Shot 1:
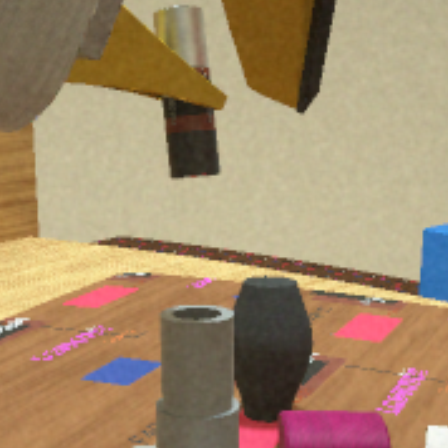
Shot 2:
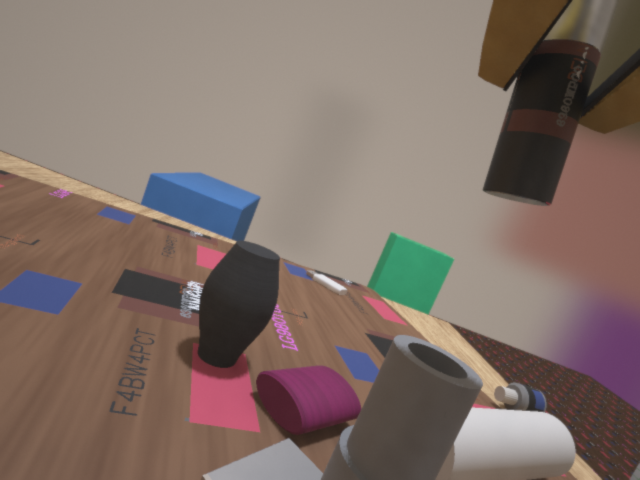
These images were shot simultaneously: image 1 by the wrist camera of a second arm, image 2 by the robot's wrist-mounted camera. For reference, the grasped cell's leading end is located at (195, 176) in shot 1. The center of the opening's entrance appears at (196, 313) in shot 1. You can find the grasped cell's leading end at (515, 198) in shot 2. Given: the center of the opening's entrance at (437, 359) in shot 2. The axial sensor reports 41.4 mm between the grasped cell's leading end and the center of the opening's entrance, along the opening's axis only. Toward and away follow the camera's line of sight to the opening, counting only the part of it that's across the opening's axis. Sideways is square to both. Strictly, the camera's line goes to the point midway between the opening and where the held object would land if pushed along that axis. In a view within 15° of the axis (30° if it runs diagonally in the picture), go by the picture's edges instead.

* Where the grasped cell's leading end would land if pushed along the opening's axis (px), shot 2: (437, 359)
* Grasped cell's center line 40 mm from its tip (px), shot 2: (574, 13)

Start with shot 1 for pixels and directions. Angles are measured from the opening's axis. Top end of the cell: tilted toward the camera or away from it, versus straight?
Away
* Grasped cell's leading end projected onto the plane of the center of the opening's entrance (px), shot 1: (196, 313)
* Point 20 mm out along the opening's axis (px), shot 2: (473, 284)

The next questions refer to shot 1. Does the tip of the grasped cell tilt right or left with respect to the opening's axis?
Right

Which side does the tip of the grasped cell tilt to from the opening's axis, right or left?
Right
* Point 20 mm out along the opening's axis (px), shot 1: (196, 248)
